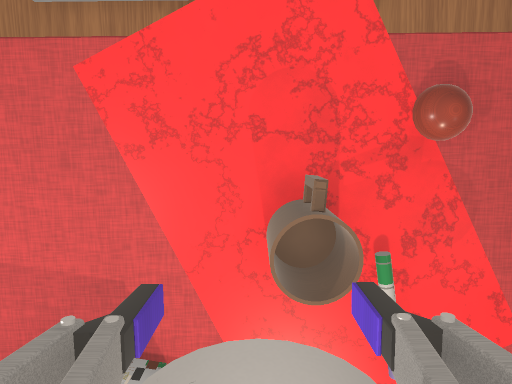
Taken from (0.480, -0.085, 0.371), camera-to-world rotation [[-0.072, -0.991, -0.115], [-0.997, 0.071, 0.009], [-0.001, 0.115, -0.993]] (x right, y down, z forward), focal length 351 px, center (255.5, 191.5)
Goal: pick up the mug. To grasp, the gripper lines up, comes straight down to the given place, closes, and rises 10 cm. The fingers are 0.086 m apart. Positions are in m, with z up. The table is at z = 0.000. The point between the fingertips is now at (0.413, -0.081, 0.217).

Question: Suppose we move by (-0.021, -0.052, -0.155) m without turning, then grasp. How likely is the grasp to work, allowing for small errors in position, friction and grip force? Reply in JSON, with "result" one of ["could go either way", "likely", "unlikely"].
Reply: {"result": "could go either way"}

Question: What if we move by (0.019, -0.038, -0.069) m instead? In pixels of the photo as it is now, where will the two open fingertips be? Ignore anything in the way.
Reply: (246, 222) and (379, 221)

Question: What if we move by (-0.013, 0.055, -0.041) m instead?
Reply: (90, 297) and (238, 296)
